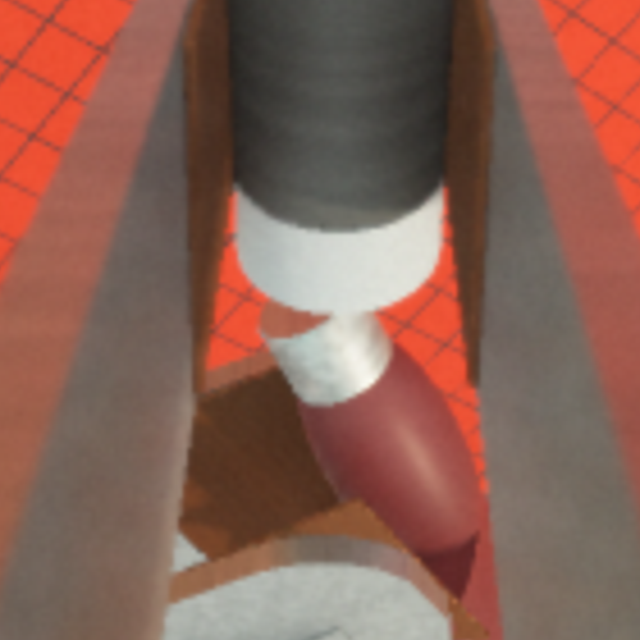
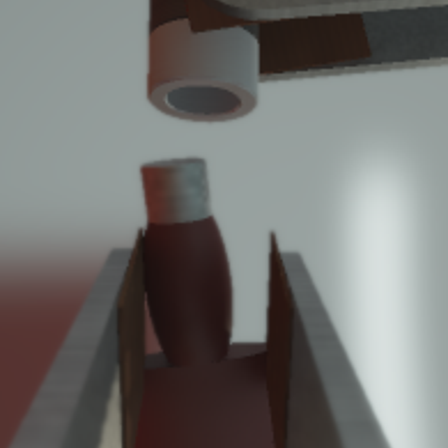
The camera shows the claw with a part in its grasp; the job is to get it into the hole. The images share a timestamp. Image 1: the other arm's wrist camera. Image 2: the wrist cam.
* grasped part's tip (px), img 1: [305, 301]
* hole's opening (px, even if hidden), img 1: [339, 245]
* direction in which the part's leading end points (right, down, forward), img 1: [-0.35, -0.81, -0.48]
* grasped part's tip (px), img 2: [173, 162]
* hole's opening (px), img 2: [203, 102]
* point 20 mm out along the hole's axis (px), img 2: [202, 233]
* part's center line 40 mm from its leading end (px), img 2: [205, 418]
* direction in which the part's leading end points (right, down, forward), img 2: [-0.07, -0.95, -0.30]
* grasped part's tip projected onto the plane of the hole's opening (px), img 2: [174, 92]
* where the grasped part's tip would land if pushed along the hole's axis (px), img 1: [304, 211]
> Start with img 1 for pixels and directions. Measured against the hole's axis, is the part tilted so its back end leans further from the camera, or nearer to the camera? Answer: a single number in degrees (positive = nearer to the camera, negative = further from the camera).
8
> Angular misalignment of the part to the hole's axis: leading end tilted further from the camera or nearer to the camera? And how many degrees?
further, 8 deg
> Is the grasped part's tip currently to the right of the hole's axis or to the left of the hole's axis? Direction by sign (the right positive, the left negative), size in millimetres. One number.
-3
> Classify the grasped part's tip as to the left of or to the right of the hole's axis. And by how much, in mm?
left, 3 mm
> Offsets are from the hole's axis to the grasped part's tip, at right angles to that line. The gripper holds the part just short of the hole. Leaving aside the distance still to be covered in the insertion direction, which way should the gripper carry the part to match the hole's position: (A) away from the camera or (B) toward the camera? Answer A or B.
B
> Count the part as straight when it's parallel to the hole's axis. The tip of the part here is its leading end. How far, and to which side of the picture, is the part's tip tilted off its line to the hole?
25° to the left
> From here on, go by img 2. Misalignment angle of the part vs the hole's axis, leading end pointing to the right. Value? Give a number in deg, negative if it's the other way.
-8
